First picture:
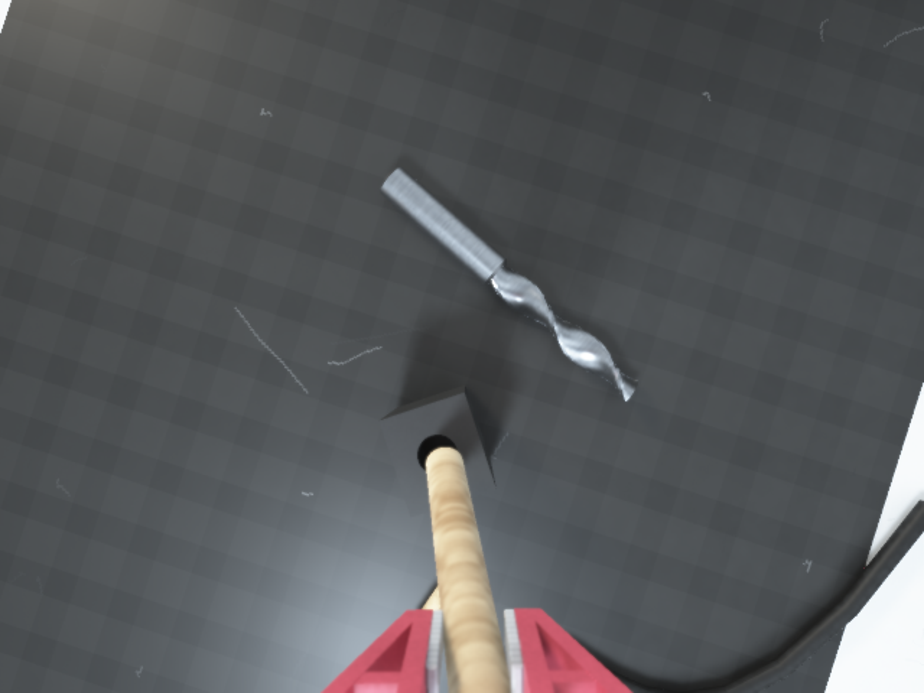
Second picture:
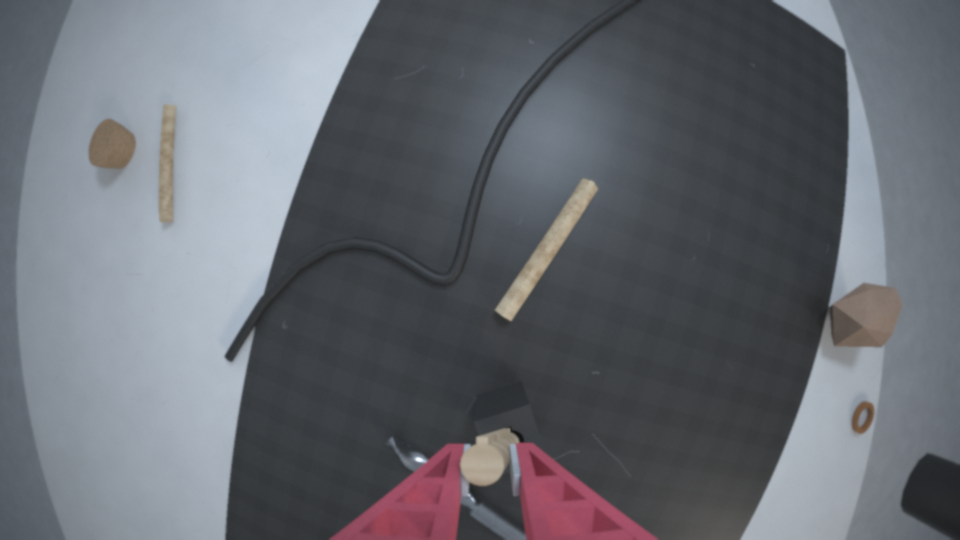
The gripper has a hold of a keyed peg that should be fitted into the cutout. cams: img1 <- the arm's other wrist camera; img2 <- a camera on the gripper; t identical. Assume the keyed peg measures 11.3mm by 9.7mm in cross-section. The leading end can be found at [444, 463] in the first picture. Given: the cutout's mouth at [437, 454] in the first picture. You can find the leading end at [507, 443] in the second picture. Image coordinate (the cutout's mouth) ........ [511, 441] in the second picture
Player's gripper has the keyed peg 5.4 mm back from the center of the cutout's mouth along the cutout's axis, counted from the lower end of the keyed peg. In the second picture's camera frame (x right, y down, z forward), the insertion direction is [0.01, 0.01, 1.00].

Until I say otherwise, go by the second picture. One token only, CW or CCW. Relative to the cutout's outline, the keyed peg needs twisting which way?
CCW
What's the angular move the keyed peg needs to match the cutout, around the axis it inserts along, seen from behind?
17 degrees counterclockwise
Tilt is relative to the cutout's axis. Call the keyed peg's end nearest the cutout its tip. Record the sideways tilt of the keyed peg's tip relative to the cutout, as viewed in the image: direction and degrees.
Right, 4°
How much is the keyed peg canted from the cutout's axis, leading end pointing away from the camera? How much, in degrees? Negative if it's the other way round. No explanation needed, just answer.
19
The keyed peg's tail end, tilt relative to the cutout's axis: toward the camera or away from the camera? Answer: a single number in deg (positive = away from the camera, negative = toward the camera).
-19
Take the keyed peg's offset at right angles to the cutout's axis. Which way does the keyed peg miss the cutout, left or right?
left
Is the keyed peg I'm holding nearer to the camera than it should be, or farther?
It's nearer than it should be.
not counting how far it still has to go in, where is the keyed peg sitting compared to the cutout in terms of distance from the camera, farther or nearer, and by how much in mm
nearer, 2 mm
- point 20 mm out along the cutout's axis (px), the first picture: [433, 468]
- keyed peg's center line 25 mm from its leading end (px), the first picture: [453, 518]
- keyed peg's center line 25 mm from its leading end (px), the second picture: [502, 447]
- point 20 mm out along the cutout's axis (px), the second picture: [514, 461]
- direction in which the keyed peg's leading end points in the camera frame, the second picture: [0.13, 0.33, 0.93]
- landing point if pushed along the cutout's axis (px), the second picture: [506, 438]
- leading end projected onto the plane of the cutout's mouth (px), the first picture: [445, 460]
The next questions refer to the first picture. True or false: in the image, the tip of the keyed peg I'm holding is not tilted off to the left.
False
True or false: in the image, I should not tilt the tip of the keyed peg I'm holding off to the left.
True
